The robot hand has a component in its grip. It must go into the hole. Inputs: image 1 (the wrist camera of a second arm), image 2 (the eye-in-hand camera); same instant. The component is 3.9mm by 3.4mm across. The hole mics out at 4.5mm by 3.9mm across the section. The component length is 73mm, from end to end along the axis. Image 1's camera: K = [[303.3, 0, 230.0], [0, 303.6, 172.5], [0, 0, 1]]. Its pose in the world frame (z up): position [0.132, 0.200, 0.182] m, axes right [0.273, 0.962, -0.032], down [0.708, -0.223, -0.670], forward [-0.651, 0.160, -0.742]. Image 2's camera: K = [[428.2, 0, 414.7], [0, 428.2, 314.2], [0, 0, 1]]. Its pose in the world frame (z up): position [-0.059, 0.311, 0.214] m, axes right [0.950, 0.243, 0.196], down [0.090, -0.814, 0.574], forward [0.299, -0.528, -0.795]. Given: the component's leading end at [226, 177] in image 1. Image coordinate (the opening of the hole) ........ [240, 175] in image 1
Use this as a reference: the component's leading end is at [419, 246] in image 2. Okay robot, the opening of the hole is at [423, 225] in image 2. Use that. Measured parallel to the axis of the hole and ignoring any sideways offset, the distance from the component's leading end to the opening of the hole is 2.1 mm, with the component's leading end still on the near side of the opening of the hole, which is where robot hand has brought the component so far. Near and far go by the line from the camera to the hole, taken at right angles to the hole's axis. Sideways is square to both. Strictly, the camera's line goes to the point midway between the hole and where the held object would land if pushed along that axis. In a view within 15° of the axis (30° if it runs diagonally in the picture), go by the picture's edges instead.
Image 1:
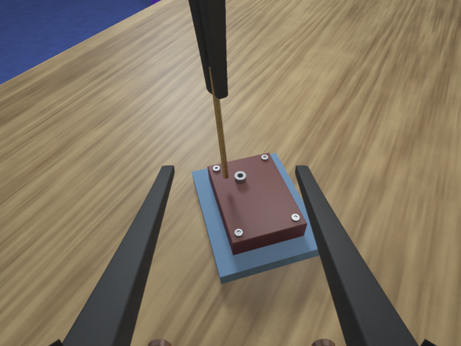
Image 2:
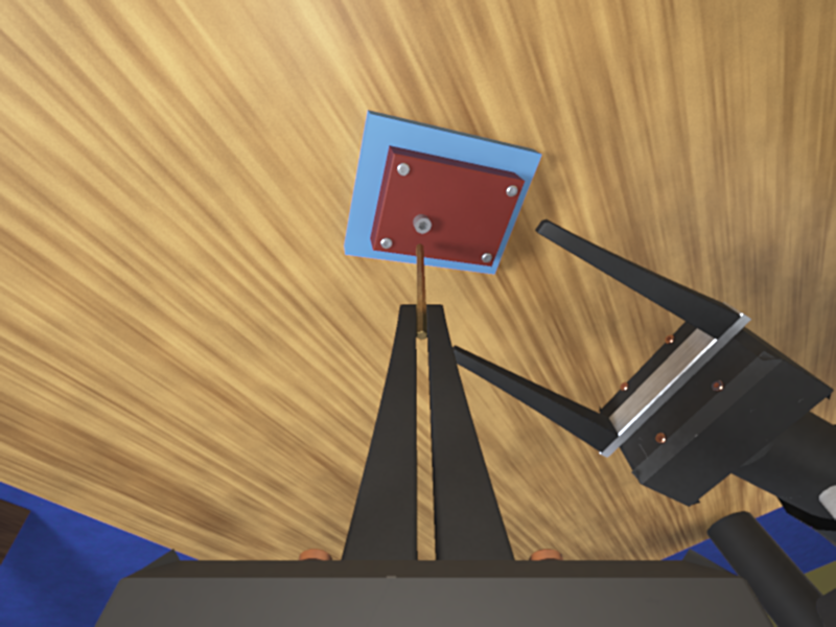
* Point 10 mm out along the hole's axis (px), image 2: [427, 234]
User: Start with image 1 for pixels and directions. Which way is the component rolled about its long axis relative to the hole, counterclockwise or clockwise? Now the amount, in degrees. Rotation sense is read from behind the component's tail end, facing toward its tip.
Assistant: Hard to tell from this view: probably between 9° clockwise and 23° counterclockwise. A closer look or another angle would help.
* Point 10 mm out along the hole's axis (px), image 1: [240, 165]
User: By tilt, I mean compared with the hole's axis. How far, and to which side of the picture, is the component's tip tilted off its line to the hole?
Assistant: 3° to the right
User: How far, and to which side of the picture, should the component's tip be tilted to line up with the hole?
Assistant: 3° to the left
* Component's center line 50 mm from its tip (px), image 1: [217, 107]
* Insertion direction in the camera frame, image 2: [-0.20, -0.57, 0.79]
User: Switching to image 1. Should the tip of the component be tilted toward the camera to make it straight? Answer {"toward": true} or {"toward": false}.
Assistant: {"toward": false}
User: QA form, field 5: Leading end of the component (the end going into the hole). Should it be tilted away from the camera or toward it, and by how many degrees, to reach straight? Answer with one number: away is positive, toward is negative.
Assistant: 11°
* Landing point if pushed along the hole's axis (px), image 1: [226, 179]
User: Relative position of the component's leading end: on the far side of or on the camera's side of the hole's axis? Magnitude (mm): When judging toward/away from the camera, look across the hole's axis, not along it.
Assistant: Camera's side, 3.1 mm
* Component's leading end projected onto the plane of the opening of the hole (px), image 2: [419, 245]
